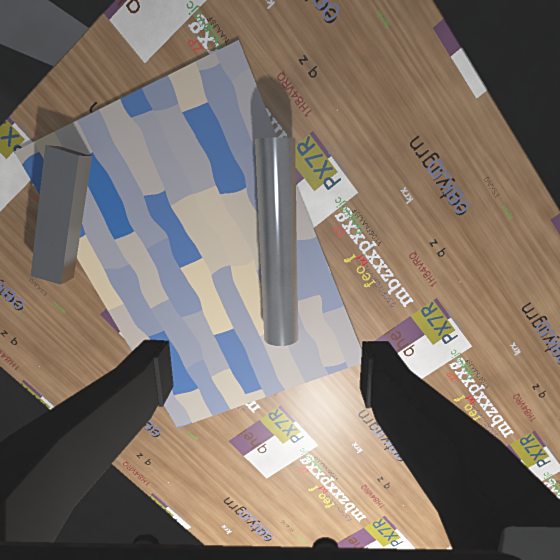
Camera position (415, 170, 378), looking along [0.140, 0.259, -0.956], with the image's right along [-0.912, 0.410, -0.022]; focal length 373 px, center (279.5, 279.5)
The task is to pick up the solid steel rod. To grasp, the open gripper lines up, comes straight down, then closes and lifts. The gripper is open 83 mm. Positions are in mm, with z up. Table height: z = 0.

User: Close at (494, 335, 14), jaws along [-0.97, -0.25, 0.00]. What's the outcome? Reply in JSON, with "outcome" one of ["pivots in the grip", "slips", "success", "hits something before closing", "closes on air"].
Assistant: {"outcome": "slips"}
